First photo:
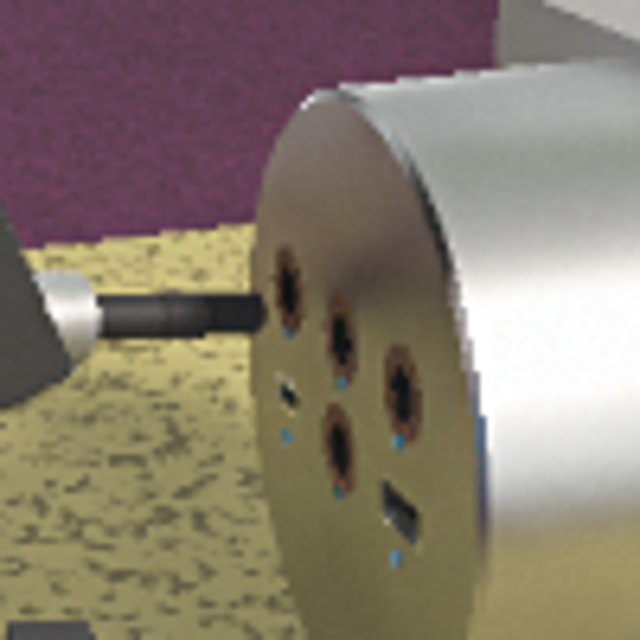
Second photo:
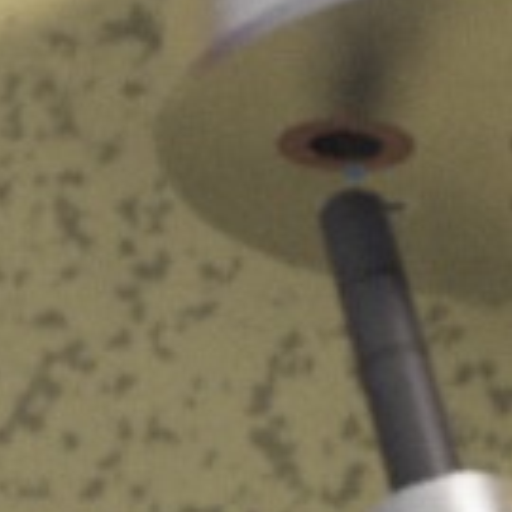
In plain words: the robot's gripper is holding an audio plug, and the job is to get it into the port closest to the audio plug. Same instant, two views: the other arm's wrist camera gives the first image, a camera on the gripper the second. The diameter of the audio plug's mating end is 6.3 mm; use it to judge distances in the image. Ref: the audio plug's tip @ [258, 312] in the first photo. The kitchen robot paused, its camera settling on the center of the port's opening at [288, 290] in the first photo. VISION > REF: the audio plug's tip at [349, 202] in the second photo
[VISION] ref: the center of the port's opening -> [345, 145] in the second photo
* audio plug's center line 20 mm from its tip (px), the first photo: [137, 316]
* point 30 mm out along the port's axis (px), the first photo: [79, 315]
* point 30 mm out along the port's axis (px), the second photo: [337, 477]
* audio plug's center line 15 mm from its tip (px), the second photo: [388, 345]
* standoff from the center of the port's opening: 4.4 mm
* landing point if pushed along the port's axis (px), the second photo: [350, 157]
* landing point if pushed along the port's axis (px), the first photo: [288, 308]
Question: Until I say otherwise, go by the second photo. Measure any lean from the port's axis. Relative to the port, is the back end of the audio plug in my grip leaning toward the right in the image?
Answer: Yes
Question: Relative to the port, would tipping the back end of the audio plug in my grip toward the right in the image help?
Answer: No
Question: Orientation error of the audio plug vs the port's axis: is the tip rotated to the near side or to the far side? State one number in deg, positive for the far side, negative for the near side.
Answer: 13
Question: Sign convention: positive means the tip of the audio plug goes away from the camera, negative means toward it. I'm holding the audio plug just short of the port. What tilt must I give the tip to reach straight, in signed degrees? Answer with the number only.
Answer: -13
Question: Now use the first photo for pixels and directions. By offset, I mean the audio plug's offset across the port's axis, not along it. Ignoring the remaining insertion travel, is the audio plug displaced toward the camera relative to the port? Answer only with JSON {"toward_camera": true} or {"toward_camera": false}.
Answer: {"toward_camera": false}
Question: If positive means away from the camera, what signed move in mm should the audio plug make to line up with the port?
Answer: -0.9 mm
